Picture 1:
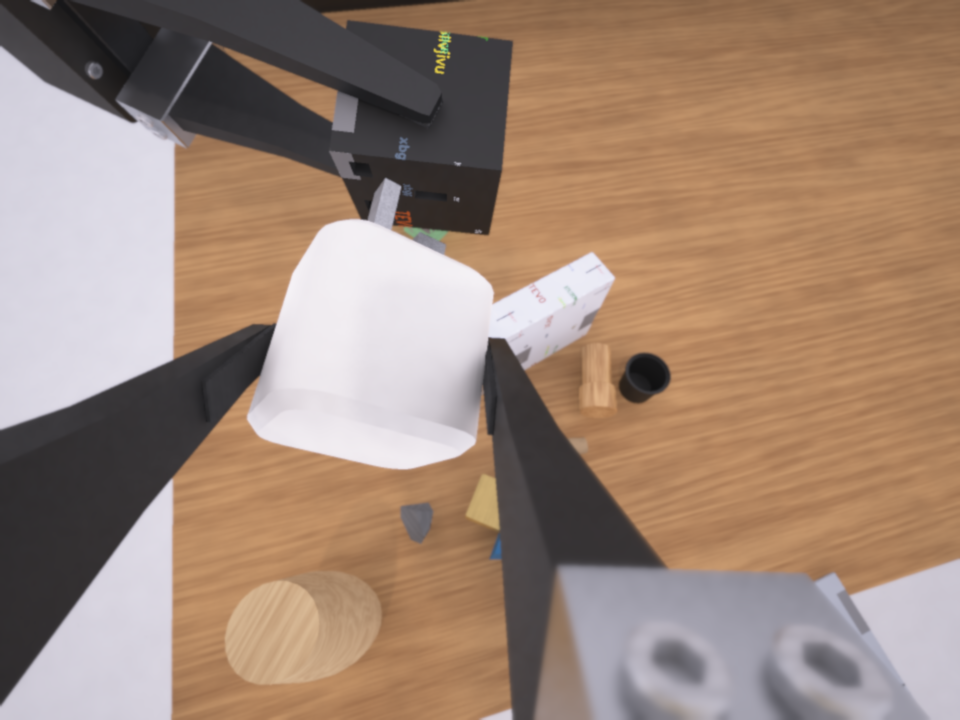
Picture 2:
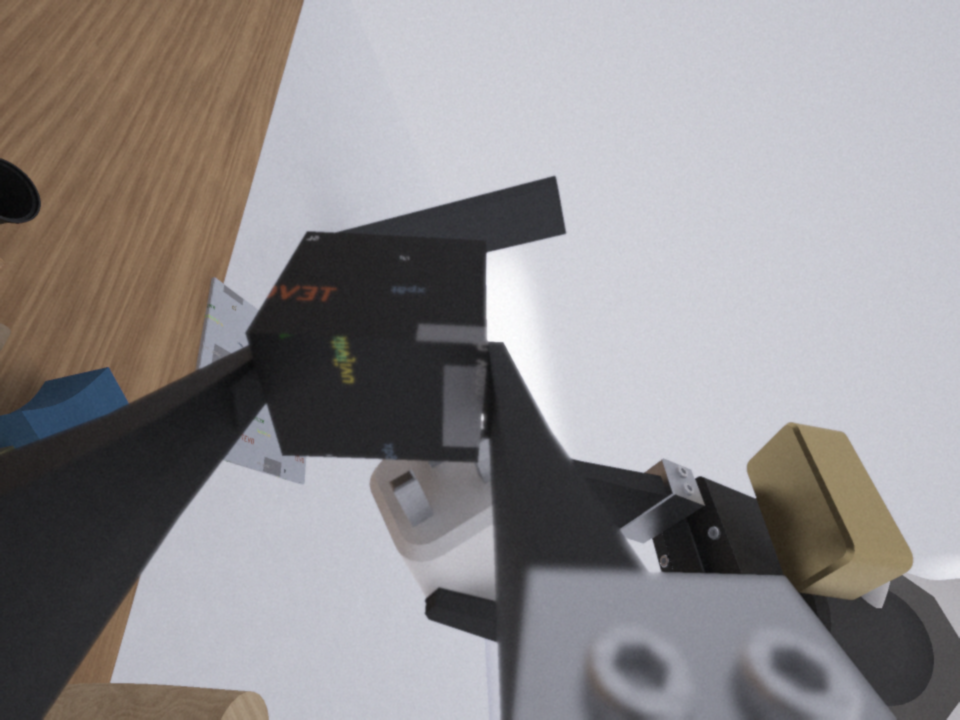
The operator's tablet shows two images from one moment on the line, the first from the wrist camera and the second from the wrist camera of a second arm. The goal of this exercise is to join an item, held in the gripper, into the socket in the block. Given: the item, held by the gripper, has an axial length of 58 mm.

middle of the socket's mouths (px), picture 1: [403, 193]
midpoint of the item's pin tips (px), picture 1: [404, 228]
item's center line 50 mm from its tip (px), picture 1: [364, 410]
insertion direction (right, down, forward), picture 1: [0.08, -0.99, 0.14]
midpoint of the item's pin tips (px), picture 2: [426, 436]
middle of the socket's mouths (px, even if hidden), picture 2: [404, 409]
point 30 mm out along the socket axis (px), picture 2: [408, 482]
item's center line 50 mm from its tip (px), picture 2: [472, 540]
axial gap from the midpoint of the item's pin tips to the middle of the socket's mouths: 12.0 mm
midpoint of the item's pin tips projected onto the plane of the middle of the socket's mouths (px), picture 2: [426, 404]
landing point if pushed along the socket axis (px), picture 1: [409, 185]

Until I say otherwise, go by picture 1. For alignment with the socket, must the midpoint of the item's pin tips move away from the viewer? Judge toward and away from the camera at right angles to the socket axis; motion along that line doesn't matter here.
yes

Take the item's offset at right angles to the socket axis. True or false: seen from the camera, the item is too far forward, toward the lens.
True

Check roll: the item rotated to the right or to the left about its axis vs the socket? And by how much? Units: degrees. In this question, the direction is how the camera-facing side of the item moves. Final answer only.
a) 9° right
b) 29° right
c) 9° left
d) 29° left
b

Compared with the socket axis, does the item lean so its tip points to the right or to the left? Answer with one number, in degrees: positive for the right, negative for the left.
5

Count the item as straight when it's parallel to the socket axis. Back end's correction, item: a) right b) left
a

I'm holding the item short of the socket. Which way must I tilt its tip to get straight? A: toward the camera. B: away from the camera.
A

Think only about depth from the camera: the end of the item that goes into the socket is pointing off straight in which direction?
Away from the camera

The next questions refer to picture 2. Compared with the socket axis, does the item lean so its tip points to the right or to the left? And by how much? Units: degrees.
left, 16°

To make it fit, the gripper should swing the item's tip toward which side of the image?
Right
